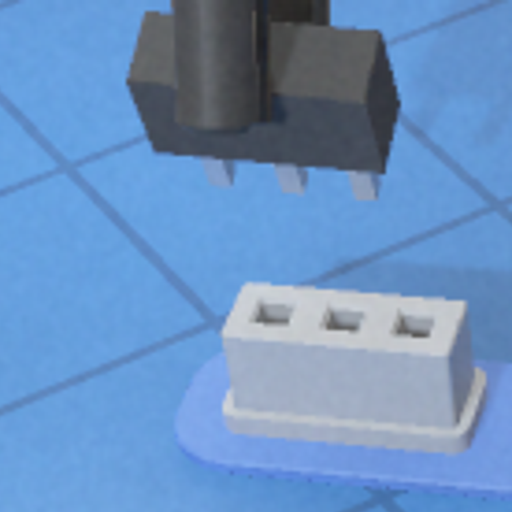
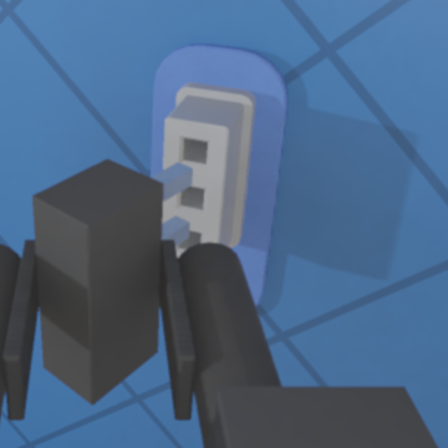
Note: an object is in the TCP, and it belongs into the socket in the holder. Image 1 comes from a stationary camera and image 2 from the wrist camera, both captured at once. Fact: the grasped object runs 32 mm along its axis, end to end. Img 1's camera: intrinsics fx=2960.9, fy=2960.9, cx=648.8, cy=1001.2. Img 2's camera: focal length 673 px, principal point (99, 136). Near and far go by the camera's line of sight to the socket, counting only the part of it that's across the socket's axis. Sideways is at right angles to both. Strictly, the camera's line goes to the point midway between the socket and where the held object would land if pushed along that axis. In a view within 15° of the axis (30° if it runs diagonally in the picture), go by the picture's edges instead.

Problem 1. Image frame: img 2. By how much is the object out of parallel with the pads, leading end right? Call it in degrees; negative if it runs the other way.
44
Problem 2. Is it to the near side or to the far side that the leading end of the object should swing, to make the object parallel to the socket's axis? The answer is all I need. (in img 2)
Far side
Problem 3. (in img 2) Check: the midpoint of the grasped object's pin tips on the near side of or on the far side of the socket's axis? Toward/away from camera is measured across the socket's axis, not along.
Near side
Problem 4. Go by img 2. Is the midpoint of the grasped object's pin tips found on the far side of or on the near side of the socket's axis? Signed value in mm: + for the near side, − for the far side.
7.8
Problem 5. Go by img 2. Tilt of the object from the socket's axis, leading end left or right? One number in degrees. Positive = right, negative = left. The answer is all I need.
19
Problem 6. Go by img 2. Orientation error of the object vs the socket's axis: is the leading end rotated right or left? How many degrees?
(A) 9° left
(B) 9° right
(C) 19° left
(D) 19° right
D
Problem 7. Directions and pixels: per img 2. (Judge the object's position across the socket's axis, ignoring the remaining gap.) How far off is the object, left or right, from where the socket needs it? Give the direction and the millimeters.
1.4 mm right
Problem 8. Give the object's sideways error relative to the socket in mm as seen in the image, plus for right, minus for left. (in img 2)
+1.4 mm
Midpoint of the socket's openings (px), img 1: (344, 317)
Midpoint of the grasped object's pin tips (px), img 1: (295, 184)
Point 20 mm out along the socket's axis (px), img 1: (330, 214)
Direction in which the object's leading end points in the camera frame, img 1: [0.08, 0.34, 0.94]
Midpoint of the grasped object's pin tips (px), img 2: (182, 226)
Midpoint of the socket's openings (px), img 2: (191, 198)
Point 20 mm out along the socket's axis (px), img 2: (163, 244)
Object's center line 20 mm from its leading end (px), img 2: (113, 271)
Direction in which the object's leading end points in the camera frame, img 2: [0.70, -0.32, 0.64]
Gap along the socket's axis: 22.1 mm
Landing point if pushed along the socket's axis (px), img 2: (211, 177)
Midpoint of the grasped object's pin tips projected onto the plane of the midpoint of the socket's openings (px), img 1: (312, 298)
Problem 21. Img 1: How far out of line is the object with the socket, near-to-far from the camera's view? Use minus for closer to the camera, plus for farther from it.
+6.3 mm
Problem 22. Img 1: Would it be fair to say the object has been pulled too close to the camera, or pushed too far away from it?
pushed
